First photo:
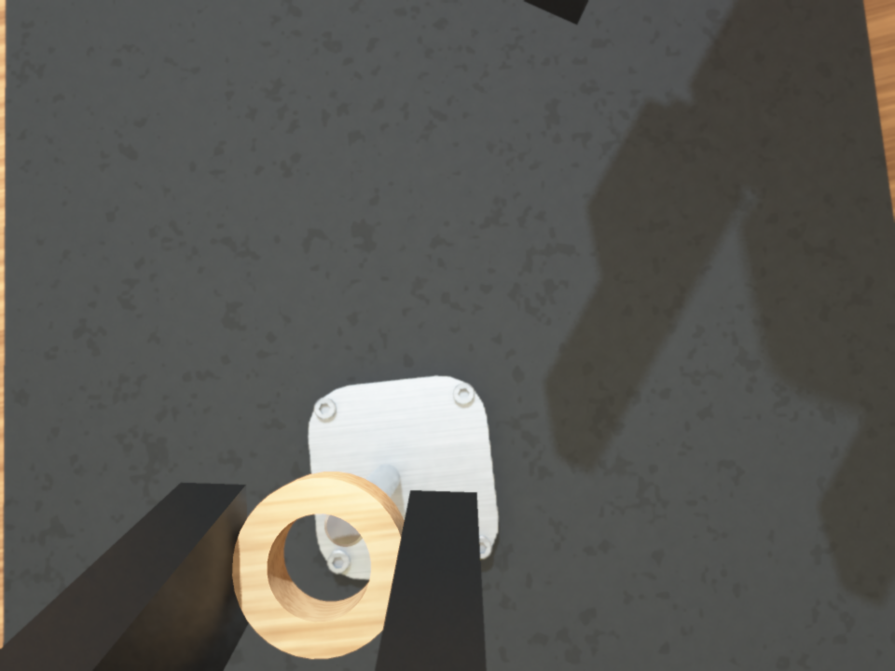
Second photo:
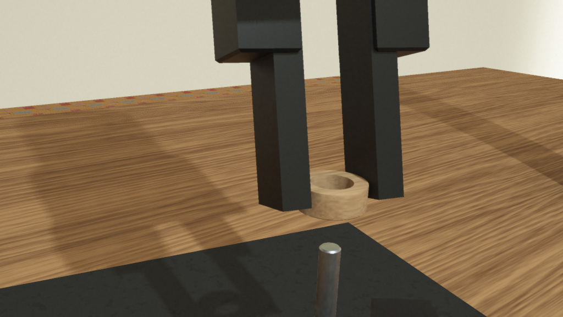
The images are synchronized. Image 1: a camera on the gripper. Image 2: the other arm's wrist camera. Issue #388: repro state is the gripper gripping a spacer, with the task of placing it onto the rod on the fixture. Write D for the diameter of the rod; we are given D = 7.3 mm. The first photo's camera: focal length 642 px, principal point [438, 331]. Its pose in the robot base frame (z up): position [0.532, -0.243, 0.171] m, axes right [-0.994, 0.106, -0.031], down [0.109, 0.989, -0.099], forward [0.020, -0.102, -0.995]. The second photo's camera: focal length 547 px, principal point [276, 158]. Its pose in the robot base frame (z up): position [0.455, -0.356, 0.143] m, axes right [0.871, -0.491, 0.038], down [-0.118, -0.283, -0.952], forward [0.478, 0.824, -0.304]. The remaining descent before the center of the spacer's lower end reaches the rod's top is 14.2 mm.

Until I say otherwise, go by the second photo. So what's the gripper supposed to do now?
It's lined up and straight, so slide it straight on.
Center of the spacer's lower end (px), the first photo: [331, 552]
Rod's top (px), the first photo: [345, 525]
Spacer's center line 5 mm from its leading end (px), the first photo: [324, 560]
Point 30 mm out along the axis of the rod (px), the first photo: [301, 574]
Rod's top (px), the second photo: [330, 246]
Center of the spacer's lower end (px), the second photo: [330, 206]
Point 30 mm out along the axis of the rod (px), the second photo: [336, 160]
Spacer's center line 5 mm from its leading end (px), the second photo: [331, 191]
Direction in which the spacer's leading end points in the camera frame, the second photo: [-0.04, 0.95, 0.30]
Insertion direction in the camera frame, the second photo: [-0.04, 0.95, 0.30]
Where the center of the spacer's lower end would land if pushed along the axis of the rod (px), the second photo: [327, 245]
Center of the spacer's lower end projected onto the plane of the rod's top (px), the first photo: [347, 531]
